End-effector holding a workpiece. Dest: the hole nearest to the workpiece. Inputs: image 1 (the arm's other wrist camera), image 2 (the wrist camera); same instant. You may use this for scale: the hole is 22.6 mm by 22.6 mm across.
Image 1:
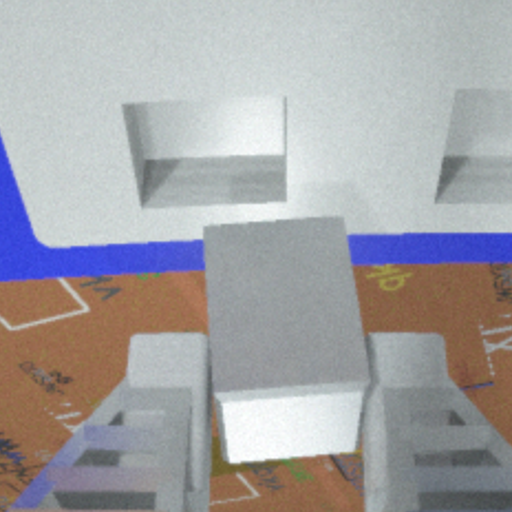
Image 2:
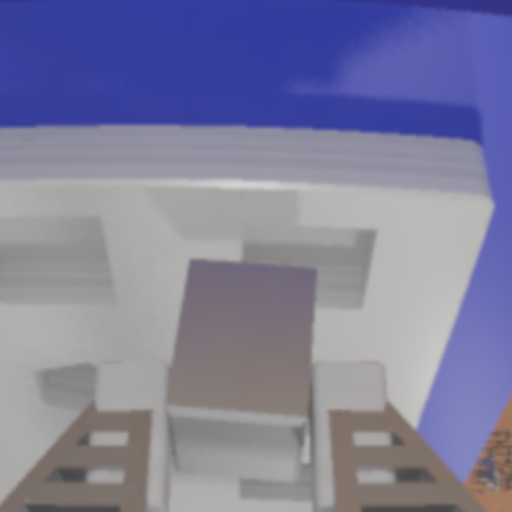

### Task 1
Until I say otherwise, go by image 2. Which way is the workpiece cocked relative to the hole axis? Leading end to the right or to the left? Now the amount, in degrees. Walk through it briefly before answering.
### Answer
Leading end at (253, 297)
20 mm back along its center line: (240, 405)
If it were straight, that would be at (248, 406)
The difference has a component of 7.4 px to the left
At about 6.83 px/mm, that's 7.4 / 6.83 = 1.1 mm
Its rear end leans asin(1.1 / 20) = 3° that way, so its leading end points to the right
=> right, 3 deg
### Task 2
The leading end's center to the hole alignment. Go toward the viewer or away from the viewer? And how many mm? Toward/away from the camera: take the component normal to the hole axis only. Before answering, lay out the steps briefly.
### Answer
Image 2: leading end at (253, 297), hole at (305, 269)
Image 1: leading end at (273, 257), hole at (208, 155)
Let g be the gap along the axis, d the offset away from image 2's camera, and s the offset to the right in image 2
s ≈ -8.7 mm
In image 2 it looks 4.5 mm out along the axis: 0.77 g + 0.63 d + 0.02 s = 4.5
In image 1 it looks 14.7 mm out along the axis: 0.72 g - 0.69 d + 0.07 s = 14.7
Solving: g = 13.1 mm, d = -8.6 mm
=> away, 8.6 mm
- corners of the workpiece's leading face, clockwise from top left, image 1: (209, 225), (335, 215), (330, 287), (217, 296)
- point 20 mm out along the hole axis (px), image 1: (207, 264)
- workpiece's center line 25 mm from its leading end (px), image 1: (290, 411)
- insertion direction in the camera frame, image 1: [-0.04, -0.89, 0.46]
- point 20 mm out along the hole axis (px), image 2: (305, 364)
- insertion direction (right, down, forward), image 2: [0.04, -0.88, 0.47]
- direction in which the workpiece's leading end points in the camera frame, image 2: [0.10, -0.87, 0.47]
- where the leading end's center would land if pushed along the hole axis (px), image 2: (255, 236)
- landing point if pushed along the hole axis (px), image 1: (270, 190)
